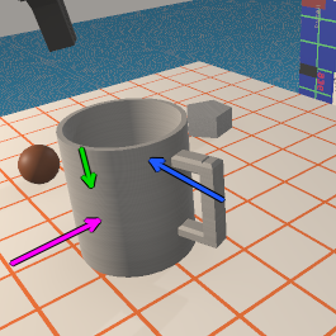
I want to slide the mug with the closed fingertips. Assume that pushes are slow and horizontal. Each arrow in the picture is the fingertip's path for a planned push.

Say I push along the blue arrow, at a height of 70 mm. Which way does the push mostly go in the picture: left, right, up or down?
left

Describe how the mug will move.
It slides along with almost no turn.
